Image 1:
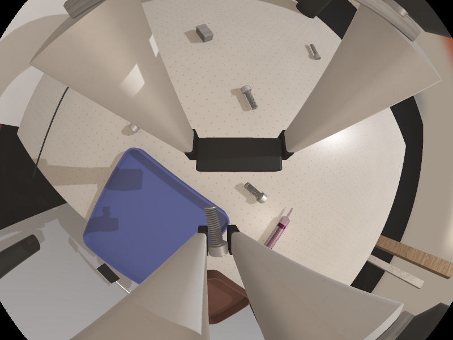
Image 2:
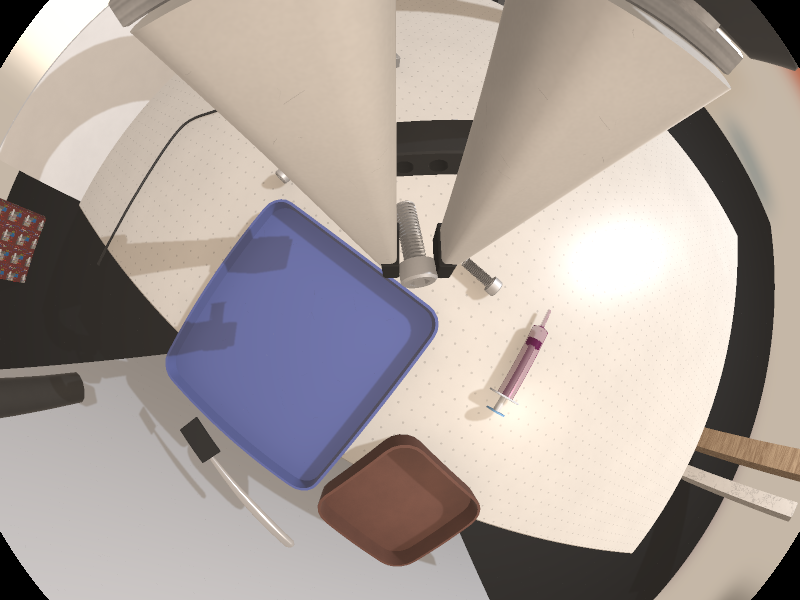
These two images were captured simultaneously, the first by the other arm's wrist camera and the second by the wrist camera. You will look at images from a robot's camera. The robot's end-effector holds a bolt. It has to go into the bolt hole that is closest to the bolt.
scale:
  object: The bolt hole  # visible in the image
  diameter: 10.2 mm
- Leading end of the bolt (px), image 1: (210, 206)
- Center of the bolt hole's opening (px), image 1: (210, 171)
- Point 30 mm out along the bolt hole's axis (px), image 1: (210, 210)
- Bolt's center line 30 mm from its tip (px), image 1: (217, 244)
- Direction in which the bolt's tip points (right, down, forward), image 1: [-0.17, -0.98, 0.09]
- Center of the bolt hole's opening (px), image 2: (404, 167)
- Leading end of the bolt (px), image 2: (404, 206)
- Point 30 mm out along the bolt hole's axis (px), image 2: (404, 217)
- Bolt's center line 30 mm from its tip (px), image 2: (416, 265)
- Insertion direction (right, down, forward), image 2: [0.00, -0.98, 0.20]
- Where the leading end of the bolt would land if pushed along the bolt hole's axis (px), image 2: (404, 162)
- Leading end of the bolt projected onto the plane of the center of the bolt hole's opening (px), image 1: (210, 171)
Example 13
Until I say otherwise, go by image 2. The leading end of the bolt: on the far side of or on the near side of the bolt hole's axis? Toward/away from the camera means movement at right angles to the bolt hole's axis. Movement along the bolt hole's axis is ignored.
Near side
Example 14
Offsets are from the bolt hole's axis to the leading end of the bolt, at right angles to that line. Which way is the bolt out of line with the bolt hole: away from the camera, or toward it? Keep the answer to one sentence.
It is out of line toward the camera.
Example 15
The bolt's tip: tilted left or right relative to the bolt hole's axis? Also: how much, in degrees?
Left, 9 degrees
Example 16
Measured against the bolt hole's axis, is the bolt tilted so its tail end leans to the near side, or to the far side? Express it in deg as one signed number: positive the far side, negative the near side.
-3
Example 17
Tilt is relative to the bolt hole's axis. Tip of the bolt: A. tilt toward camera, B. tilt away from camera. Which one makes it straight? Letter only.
A
